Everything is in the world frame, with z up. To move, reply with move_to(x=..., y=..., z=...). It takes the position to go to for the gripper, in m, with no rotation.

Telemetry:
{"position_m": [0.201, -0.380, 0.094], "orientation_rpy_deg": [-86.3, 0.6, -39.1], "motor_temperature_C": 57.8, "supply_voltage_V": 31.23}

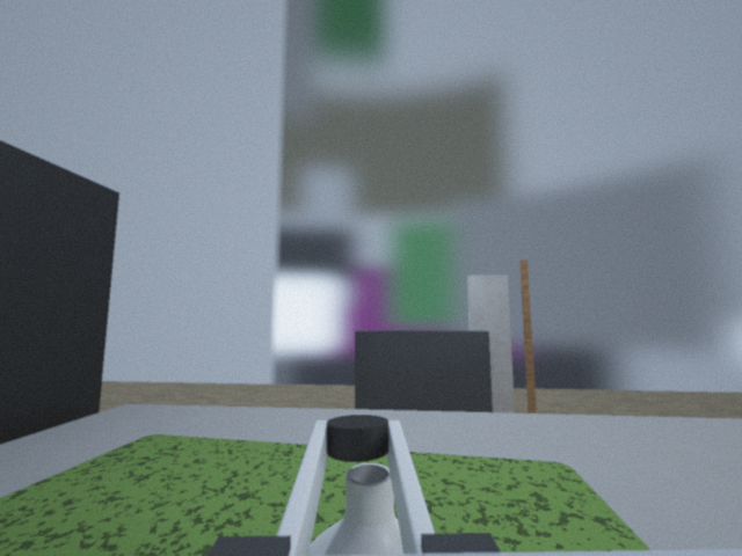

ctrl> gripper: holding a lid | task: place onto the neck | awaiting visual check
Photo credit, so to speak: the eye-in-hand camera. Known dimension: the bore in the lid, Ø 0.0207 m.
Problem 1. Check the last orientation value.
[-86.3, 0.6, -39.1]
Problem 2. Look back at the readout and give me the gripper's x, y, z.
[0.201, -0.380, 0.094]
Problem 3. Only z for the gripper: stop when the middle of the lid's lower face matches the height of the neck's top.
move_to(x=0.201, y=-0.380, z=0.083)
